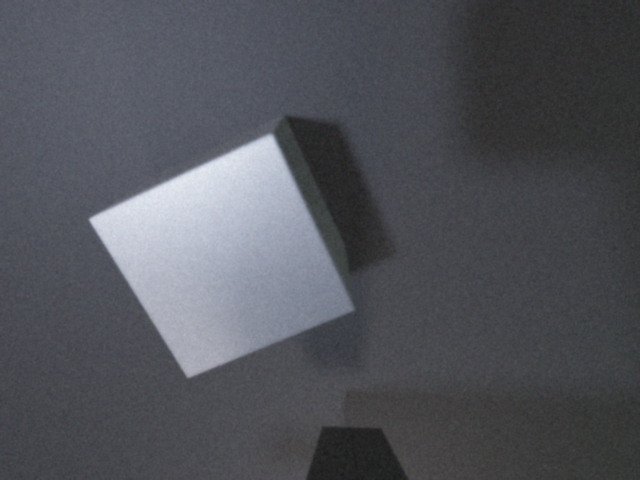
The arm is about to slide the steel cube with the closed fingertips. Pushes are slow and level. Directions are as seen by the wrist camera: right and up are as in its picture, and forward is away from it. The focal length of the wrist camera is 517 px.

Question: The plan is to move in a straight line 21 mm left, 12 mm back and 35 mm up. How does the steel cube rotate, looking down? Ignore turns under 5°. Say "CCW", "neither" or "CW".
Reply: CW

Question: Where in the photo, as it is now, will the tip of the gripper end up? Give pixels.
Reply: (241, 296)

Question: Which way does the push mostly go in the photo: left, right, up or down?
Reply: up
